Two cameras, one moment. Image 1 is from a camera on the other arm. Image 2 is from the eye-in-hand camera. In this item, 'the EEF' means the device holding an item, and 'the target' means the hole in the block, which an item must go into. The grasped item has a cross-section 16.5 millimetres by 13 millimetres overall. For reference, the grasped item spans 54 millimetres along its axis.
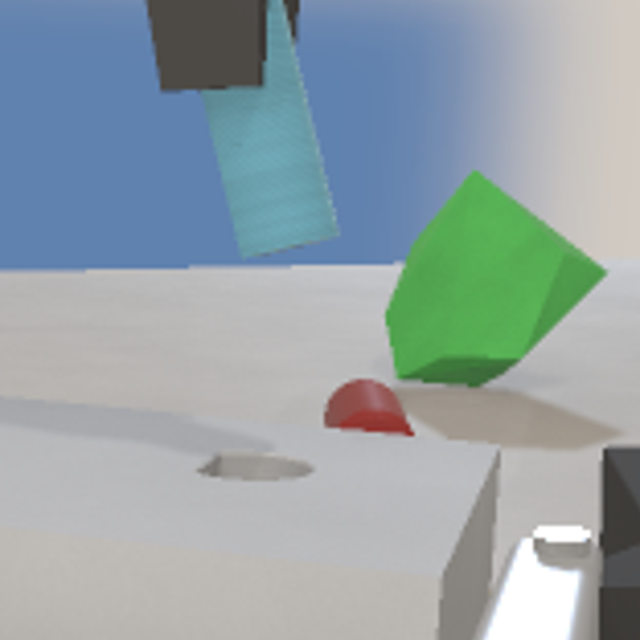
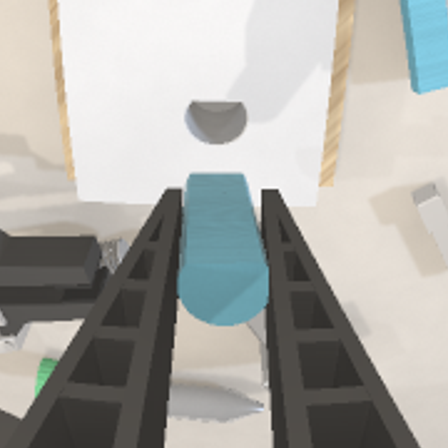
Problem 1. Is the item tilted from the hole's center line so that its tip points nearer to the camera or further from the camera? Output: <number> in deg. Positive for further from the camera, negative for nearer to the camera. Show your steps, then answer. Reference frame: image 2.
Tip at [216, 190]
50 mm back along its center line: [224, 277]
If it were straight, that would be at [215, 339]
The difference has a component of 52.4 px nearer to the camera
At about 3.46 px/mm, that's 52.4 / 3.46 = 15.1 mm
Its rear end leans asin(15.1 / 50) = 18° that way, so its tip points further from the camera
So: 18
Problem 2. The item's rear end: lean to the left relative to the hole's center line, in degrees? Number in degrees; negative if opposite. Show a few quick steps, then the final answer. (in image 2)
Tip at [216, 190]
50 mm back along its center line: [224, 277]
If it were straight, that would be at [215, 339]
The difference has a component of 8.0 px to the right
At about 5.42 px/mm, that's 8.0 / 5.42 = 1.5 mm
Its rear end leans asin(1.5 / 50) = 2° that way, so its tip points to the left
So: -2
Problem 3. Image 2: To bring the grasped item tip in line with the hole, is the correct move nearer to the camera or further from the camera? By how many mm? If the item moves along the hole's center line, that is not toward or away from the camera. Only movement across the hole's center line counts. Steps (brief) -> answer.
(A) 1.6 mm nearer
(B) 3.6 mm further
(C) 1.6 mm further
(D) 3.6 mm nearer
Image 2: tip at [216, 190], hole at [216, 119]
Image 1: tip at [283, 249], hole at [247, 464]
Let g be the gap along the axis, d the offset away from image 2's camera, and s the offset to the right in image 2
s ≈ 0.4 mm
In image 2 it looks 18.6 mm out along the axis: 0.49 g + 0.87 d = 18.6
In image 1 it looks 30.9 mm out along the axis: 0.98 g - 0.05 d + 0.21 s = 30.9
Solving: g = 31.6 mm, d = 3.6 mm
So: D
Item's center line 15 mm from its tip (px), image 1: [258, 147]
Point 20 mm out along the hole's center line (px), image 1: [254, 328]
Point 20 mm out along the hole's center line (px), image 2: [215, 154]
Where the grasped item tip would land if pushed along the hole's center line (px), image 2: [217, 129]
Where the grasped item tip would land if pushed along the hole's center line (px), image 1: [271, 466]
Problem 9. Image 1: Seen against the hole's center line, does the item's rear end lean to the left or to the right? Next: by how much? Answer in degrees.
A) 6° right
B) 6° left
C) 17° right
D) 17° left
D
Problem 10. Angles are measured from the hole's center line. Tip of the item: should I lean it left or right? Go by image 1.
Left.
